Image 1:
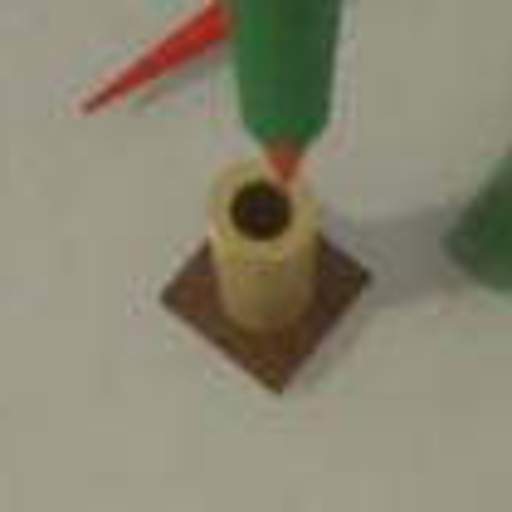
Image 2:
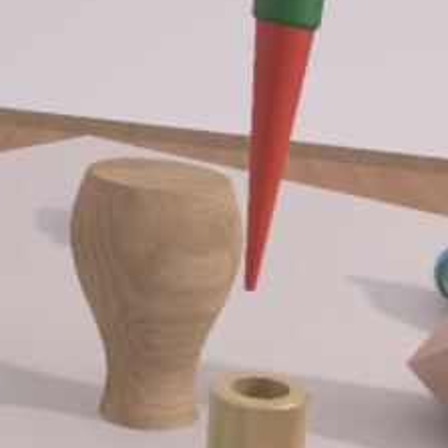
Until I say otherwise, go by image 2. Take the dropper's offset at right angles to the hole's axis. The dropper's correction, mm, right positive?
3 mm
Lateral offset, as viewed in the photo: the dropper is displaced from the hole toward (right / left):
Left
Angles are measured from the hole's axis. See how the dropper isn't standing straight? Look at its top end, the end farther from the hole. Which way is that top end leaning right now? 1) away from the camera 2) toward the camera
1
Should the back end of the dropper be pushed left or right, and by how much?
Left, 3°
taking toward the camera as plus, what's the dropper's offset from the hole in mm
-2 mm
